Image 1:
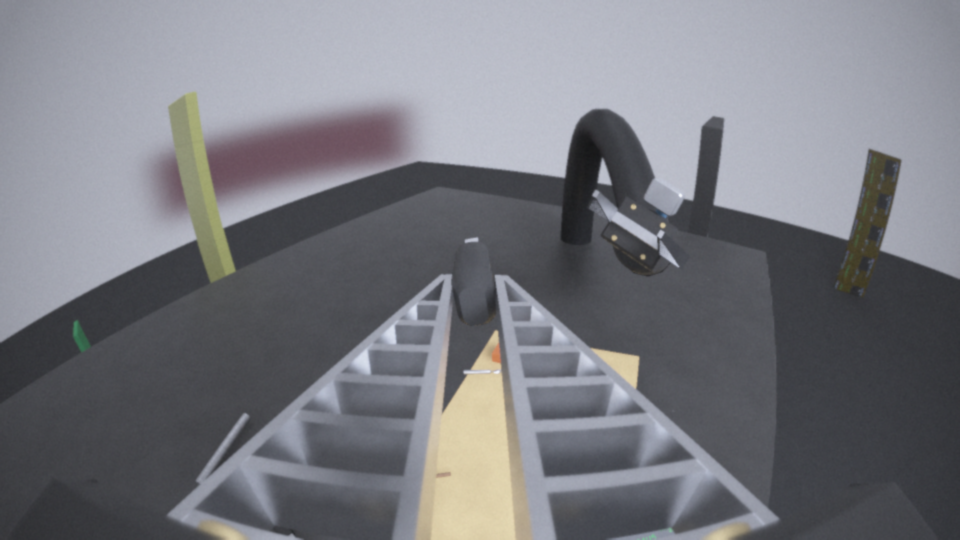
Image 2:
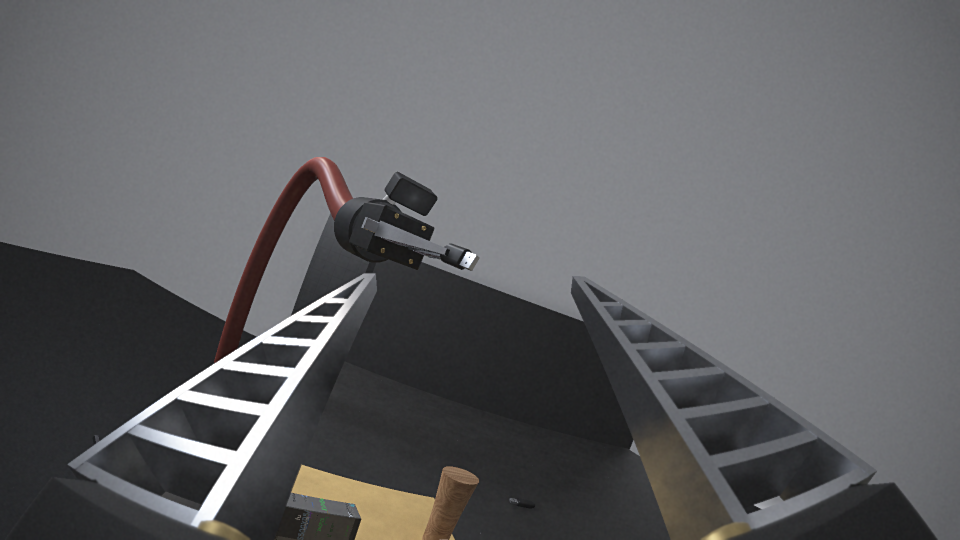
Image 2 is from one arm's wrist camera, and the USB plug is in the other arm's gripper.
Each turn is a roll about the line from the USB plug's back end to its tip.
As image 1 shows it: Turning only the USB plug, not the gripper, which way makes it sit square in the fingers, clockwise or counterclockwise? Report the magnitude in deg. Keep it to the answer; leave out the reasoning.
clockwise, 11 degrees
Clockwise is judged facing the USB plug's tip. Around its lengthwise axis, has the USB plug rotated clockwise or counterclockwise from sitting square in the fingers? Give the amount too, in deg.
clockwise, 11 degrees
